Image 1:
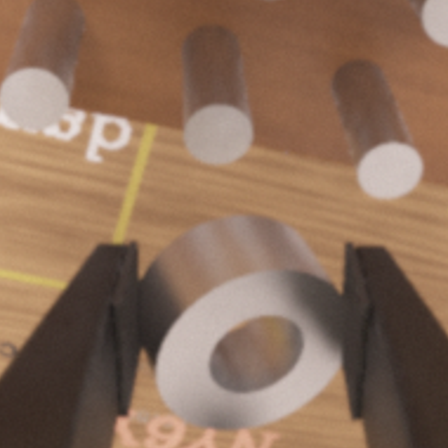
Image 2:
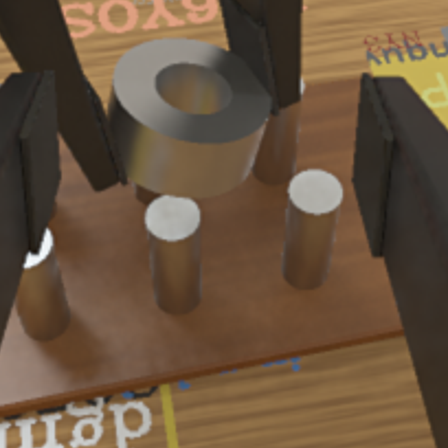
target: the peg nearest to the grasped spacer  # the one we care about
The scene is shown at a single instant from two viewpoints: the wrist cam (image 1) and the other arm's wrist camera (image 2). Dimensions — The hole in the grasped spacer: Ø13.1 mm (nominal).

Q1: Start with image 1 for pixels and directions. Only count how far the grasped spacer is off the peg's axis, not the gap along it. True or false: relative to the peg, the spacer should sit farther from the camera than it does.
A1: False
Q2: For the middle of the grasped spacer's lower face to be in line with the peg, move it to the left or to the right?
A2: right
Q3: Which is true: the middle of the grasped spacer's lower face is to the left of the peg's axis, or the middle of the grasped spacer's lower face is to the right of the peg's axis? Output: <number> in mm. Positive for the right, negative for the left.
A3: -0.9
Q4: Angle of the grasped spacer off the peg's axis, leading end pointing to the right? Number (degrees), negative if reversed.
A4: -15
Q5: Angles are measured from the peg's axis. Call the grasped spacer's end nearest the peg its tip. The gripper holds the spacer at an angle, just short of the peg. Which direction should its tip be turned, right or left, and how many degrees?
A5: Right, 15 degrees
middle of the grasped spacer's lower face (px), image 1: (225, 296)
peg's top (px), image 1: (218, 135)
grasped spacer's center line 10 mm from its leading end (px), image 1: (249, 341)
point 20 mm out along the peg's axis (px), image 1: (224, 206)
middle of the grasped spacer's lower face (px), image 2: (179, 143)
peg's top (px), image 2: (172, 216)
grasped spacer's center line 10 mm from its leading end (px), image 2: (190, 100)
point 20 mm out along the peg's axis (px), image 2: (168, 158)
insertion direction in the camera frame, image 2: [0.00, 0.64, 0.77]
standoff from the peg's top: 32.3 mm
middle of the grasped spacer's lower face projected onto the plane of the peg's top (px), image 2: (184, 242)
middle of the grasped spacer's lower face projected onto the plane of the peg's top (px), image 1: (215, 169)
